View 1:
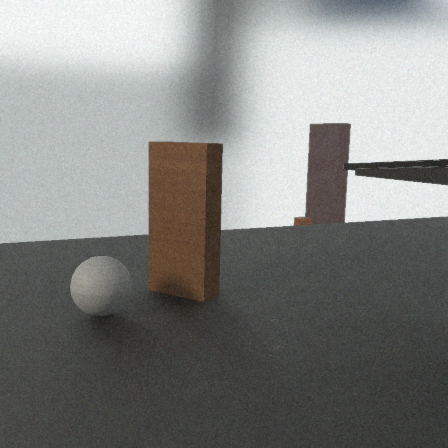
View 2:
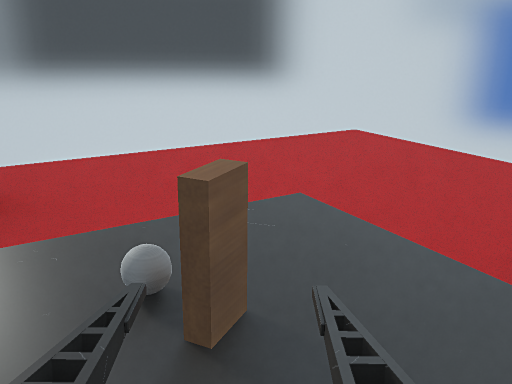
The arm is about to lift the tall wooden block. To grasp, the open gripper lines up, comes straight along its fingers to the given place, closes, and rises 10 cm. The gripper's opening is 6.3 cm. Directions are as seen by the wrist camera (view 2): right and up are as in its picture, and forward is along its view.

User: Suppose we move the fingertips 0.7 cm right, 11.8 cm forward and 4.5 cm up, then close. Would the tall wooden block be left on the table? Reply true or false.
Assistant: true

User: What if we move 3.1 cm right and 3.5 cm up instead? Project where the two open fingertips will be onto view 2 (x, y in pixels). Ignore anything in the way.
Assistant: [228, 196] and [393, 199]

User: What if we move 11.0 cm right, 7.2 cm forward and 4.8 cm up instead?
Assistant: [383, 171] and [500, 172]

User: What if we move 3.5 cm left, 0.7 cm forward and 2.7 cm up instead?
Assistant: [61, 215] and [220, 217]

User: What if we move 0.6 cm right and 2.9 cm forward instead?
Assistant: [176, 273] and [317, 275]
